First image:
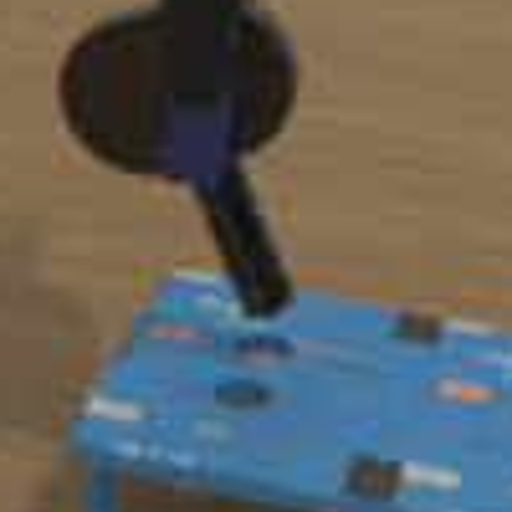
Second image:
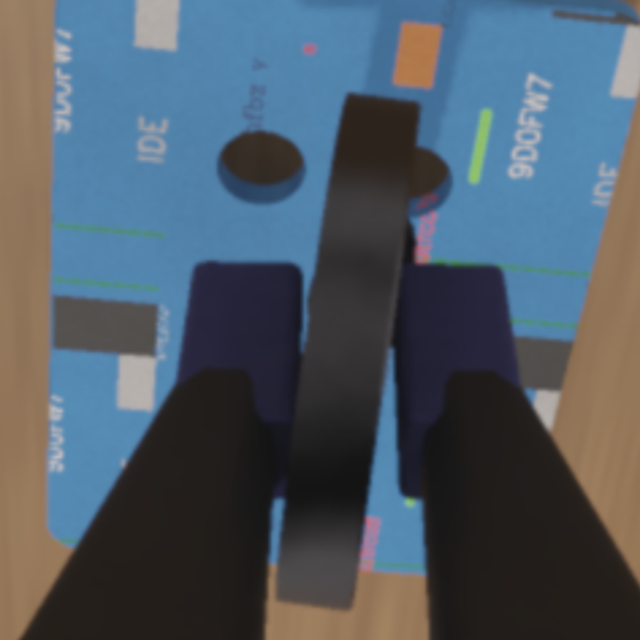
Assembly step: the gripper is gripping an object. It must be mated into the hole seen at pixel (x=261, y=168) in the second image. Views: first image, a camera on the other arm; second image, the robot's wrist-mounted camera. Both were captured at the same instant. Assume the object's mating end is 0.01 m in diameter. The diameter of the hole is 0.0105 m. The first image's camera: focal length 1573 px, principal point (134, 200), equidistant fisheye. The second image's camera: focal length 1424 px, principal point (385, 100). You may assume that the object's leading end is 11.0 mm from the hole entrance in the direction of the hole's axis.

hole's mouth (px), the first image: (242, 394)
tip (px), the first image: (270, 306)
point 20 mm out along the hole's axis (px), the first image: (253, 292)
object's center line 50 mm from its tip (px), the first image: (165, 55)
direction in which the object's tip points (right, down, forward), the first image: [0.38, 0.85, 0.37]
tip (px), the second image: (372, 240)
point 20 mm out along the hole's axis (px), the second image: (251, 273)
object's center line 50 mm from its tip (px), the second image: (346, 366)
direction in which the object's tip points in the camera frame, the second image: [0.03, -0.10, 0.99]
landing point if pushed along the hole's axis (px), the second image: (371, 185)
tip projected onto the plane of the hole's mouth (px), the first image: (264, 359)
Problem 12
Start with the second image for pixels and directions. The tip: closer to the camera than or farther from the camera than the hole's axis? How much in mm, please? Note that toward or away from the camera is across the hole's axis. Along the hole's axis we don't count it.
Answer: farther, 1.9 mm
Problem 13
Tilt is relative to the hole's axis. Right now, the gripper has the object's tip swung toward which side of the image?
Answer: Right
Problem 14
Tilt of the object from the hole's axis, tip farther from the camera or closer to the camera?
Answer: farther
